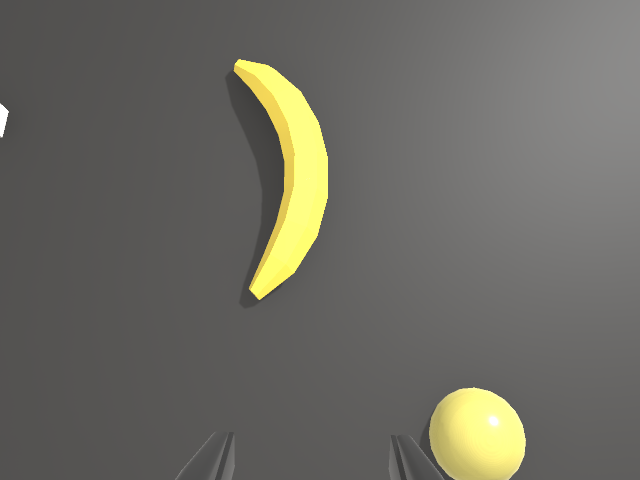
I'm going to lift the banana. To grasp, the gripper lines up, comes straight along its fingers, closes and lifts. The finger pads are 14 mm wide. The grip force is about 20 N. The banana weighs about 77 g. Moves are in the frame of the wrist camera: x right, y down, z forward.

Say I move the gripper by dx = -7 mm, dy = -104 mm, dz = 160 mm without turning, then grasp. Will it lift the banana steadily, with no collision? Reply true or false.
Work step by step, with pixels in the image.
Open fingertips: (265, 193) and (345, 195)
Their height above the table: 10 mm
Way in: clear.
The fingers overlap it by 21 mm from their tips.
Width at the pads: 30 mm
Once gripped, the pads press on it about 5° from head-on.
Weight: about 77 g
Center of mass: (291, 162)
The pads can hold that.
Answer: true

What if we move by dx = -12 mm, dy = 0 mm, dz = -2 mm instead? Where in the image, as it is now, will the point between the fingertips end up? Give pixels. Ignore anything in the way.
(277, 452)

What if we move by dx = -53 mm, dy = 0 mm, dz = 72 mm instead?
(206, 388)

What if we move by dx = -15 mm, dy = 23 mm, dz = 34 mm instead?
(276, 470)

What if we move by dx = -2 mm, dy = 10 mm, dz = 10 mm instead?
(307, 464)

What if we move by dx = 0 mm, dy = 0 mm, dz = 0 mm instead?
(312, 450)

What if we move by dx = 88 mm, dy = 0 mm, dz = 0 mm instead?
(565, 451)

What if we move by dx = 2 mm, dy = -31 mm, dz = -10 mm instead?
(319, 368)
